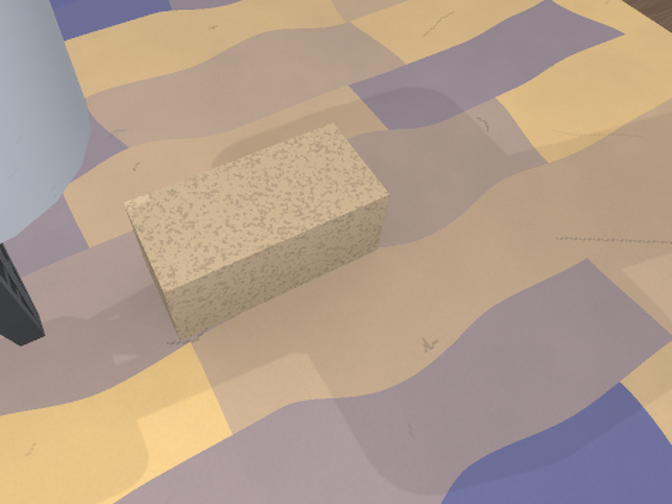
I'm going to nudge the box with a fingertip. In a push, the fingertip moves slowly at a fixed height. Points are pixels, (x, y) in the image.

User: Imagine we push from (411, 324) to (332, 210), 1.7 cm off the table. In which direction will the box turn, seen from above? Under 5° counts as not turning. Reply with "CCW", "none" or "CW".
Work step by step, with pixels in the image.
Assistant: In the image, it goes mostly up.
The center of mass is at (259, 227). Projected to the push's height, it's at (259, 221).
The push's line passes right of the center of mass.
Pushing up, right of the center of mass, turns it counterclockwise.
Answer: CCW
